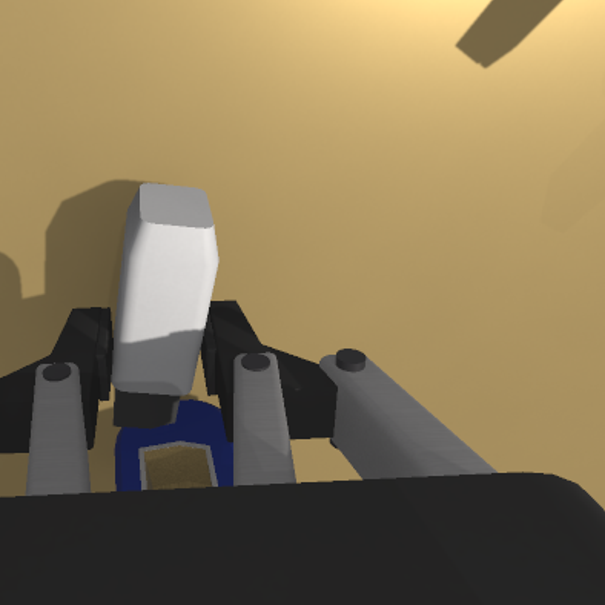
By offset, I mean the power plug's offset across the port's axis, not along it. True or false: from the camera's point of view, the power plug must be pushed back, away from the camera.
False
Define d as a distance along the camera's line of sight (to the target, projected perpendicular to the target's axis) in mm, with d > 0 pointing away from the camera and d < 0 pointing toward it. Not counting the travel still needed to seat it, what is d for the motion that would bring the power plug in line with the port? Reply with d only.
-11
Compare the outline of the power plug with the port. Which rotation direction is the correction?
Counterclockwise
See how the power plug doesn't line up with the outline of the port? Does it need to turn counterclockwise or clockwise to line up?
counterclockwise
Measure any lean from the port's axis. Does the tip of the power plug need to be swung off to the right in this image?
Yes.
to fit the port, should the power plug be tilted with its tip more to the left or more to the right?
right
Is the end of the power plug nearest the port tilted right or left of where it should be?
left
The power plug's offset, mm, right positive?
-4 mm
